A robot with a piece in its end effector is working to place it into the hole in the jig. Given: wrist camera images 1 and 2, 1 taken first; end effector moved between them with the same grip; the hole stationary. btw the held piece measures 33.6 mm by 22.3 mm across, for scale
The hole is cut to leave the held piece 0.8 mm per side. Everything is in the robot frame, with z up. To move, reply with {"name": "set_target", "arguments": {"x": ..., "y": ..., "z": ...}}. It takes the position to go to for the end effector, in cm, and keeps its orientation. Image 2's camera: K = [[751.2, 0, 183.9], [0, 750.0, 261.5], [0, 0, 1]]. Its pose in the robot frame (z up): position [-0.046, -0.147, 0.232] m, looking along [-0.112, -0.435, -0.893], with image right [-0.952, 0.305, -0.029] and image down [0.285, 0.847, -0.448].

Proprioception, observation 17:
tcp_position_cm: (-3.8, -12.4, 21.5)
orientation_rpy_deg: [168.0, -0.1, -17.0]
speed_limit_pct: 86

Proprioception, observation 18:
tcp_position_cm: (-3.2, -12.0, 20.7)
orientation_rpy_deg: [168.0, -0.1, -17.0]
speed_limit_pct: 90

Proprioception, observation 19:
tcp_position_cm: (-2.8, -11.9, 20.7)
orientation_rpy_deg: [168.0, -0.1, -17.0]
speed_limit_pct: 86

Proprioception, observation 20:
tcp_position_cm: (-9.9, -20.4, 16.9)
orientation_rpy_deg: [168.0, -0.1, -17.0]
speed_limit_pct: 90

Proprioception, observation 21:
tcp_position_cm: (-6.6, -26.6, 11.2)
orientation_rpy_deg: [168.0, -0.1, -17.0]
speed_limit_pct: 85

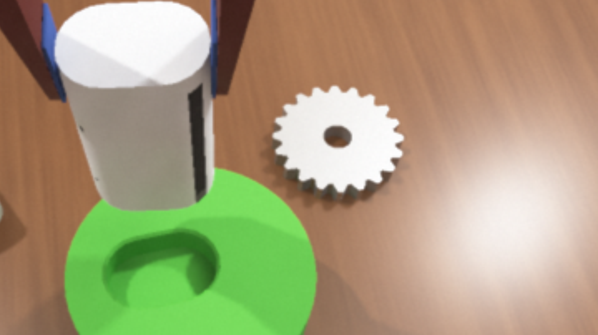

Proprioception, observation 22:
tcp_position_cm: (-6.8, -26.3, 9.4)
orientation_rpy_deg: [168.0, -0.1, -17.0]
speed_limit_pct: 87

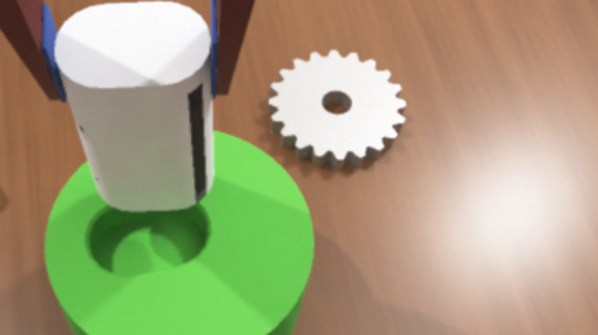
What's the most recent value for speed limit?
87%

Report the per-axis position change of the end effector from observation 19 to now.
(-4.0, -14.4, -11.3)

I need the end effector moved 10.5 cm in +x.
{"name": "set_target", "arguments": {"x": 3.7, "y": -26.3, "z": 9.4}}
